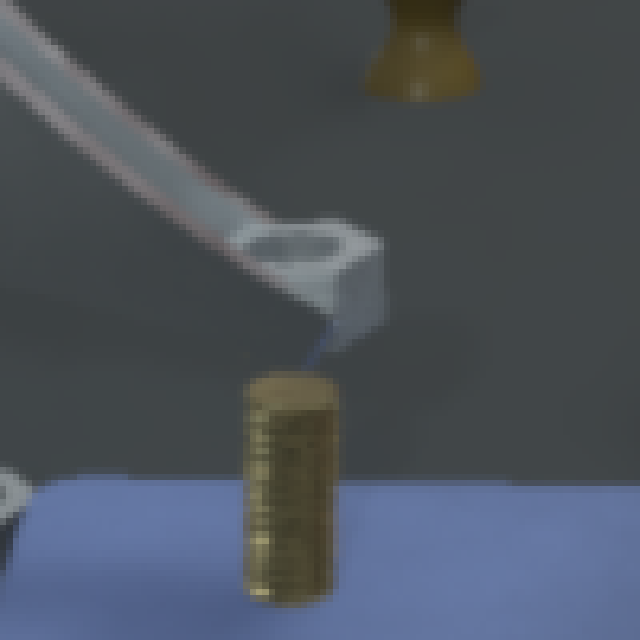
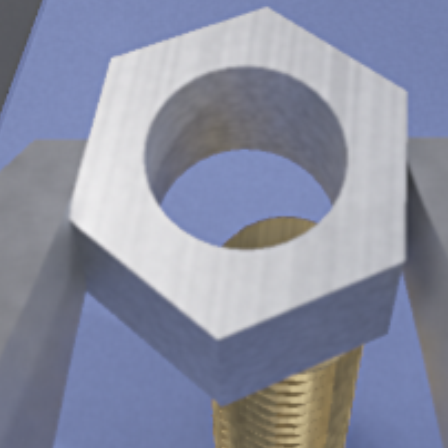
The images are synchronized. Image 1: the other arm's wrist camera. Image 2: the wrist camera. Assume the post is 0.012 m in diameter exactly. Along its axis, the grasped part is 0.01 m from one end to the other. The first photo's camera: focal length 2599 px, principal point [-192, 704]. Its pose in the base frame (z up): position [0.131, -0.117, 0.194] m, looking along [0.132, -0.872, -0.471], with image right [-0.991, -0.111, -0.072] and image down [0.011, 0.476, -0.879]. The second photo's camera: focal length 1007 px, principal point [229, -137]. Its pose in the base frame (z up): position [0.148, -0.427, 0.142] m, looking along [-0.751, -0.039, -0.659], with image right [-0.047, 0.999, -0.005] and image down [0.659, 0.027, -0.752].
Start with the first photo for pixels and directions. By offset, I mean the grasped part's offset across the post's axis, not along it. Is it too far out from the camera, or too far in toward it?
Too far out from the camera, 3.1 mm.
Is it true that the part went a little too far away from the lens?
Yes
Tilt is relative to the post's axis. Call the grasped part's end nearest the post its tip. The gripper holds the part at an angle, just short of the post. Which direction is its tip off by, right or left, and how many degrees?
Right, 2 degrees
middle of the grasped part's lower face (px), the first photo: [294, 326]
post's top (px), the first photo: [292, 389]
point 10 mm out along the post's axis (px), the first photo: [293, 312]
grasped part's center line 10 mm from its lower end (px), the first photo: [292, 249]
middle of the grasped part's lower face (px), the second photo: [246, 232]
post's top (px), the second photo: [288, 287]
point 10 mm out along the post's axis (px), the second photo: [293, 214]
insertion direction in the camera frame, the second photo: [0.01, 0.75, 0.66]
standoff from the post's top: 7.1 mm
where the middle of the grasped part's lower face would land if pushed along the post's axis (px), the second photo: [245, 282]
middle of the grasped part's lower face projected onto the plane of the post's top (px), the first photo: [293, 380]
